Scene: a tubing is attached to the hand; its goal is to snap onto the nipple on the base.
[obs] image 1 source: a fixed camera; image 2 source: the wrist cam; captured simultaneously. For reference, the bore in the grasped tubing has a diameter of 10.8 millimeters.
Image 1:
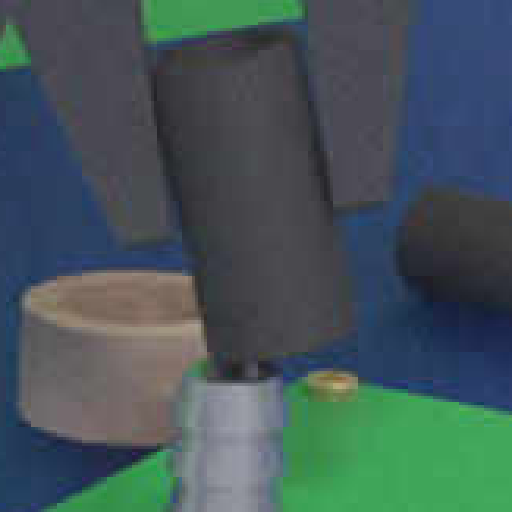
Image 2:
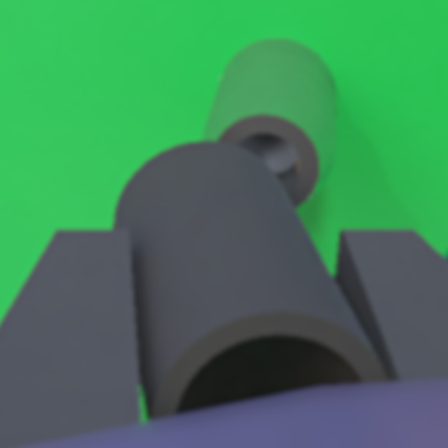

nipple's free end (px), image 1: (231, 370)
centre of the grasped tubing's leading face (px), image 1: (283, 337)
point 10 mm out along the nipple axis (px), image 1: (238, 257)
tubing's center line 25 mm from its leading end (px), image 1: (224, 63)
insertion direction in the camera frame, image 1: [-0.07, 0.99, 0.12]
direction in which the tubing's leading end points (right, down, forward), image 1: [0.19, 0.97, 0.15]
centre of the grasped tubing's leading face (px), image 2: (200, 223)
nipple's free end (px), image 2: (264, 165)
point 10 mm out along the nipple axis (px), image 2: (255, 219)
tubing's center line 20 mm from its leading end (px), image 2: (251, 363)
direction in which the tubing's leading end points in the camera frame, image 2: [-0.05, -0.25, 0.97]
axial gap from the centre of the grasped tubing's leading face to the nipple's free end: 1.8 mm
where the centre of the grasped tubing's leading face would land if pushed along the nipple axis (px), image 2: (203, 213)
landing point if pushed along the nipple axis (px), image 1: (282, 357)

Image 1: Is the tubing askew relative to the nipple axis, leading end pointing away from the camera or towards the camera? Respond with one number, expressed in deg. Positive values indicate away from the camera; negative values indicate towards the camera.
0

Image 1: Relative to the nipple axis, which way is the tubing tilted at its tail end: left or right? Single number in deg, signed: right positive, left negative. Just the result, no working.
-15

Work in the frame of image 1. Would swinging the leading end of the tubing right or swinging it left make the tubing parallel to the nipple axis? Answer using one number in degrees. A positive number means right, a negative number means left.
-15

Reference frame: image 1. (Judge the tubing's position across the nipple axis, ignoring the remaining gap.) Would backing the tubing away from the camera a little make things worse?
Yes

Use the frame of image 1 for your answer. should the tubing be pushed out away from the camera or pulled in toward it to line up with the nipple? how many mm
pulled in toward the camera, 4.5 mm
